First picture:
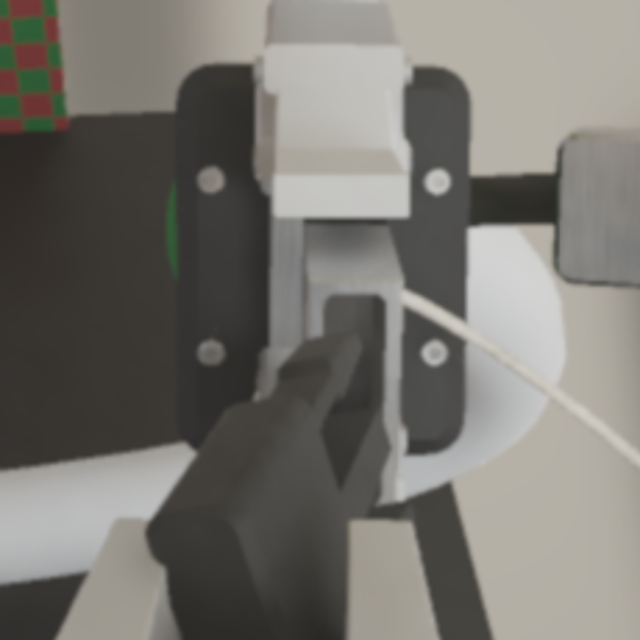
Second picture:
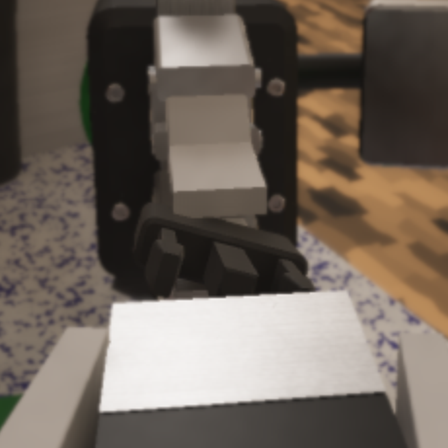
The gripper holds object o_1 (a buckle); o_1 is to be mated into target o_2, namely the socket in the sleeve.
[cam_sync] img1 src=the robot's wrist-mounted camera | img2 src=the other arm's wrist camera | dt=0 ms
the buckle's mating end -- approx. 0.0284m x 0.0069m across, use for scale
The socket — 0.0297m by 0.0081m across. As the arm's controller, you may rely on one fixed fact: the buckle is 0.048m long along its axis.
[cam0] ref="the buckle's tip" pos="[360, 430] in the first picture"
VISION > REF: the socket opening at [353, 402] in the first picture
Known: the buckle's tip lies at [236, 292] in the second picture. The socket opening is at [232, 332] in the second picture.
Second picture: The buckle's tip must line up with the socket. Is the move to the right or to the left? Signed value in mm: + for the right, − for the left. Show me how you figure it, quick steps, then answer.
Leading end at [236, 292], socket at [232, 332]
Gap along the axis ≈ 11.7 mm
Pushed straight in, it lands at [241, 331]
Its miss has a component of 9.6 px to the right
Scale that way ≈ 6.88 px/mm
Offset = 9.6 / 6.88 = 1.4 mm
=> -1.4
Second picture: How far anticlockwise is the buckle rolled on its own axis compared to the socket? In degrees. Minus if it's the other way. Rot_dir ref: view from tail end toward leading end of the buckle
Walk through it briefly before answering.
Across its leading end, its midline runs from [157, 273] to [312, 312]
Matched to the socket, that would run from [154, 298] to [315, 287]
So it's rolled about 18° anticlockwise
=> 18
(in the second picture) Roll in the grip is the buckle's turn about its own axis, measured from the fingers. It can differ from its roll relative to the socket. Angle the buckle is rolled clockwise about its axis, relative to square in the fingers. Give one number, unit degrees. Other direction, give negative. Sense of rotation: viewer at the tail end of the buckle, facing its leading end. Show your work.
Across its leading end, its midline runs from [157, 273] to [312, 312]
Square in the fingers, that would run from [154, 298] to [315, 287]
So it's rolled about 18° anticlockwise
=> -18
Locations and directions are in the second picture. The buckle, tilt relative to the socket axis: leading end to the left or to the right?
right
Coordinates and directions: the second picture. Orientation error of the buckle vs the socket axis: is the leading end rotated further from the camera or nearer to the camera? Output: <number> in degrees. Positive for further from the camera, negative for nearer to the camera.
-15
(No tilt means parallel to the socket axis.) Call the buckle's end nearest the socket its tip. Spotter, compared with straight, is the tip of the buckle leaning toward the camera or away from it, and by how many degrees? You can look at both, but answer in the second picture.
Toward the camera, 15°
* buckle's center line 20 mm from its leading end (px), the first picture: [321, 514]
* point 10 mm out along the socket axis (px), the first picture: [357, 435]
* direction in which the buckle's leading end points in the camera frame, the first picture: [0.21, -0.27, 0.94]
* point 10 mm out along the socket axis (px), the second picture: [228, 299]
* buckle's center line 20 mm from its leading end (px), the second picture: [225, 267]
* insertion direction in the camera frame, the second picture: [0.12, 0.28, -0.95]
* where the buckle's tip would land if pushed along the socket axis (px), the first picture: [355, 392]
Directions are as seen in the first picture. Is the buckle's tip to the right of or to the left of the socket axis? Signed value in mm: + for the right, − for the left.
0.4
